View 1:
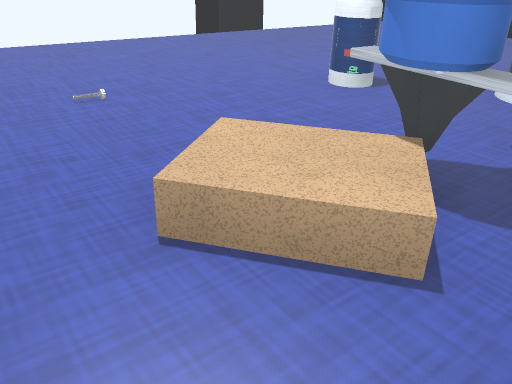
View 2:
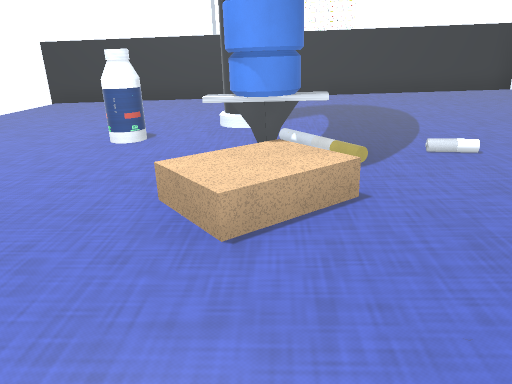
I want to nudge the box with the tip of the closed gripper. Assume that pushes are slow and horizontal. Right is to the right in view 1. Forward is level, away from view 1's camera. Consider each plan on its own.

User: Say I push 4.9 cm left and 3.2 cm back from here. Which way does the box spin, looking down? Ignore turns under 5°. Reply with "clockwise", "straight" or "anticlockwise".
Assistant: clockwise

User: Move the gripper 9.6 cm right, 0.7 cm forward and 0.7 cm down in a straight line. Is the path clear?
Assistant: No.

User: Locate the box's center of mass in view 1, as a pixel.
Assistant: (301, 182)

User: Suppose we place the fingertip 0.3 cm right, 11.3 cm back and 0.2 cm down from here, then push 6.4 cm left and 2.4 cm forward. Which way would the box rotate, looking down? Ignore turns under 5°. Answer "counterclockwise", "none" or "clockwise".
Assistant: clockwise

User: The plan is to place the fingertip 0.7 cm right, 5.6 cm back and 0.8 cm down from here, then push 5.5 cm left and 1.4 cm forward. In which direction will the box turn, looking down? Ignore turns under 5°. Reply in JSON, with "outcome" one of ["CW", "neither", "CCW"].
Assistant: {"outcome": "CCW"}

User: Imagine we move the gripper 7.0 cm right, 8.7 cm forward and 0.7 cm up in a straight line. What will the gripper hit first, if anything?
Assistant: Nothing

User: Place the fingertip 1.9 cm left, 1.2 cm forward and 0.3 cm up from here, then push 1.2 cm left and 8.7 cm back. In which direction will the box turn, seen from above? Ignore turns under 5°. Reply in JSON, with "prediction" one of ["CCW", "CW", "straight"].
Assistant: {"prediction": "CW"}

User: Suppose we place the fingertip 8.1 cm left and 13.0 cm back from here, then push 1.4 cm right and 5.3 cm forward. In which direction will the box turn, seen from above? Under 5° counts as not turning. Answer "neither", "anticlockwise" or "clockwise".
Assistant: anticlockwise

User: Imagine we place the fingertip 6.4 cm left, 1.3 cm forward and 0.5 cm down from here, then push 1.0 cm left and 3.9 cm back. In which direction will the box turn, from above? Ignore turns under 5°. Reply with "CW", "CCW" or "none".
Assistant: none

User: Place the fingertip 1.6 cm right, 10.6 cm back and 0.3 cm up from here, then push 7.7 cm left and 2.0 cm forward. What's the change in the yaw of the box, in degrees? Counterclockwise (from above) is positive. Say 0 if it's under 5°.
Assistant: -16

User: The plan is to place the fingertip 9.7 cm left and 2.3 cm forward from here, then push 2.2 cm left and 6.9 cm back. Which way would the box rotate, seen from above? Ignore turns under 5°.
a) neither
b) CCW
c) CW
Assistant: b

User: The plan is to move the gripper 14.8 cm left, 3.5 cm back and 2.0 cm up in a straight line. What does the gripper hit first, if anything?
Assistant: The box

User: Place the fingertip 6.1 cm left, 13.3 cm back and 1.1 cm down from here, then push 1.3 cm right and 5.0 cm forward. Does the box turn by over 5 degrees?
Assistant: Yes.
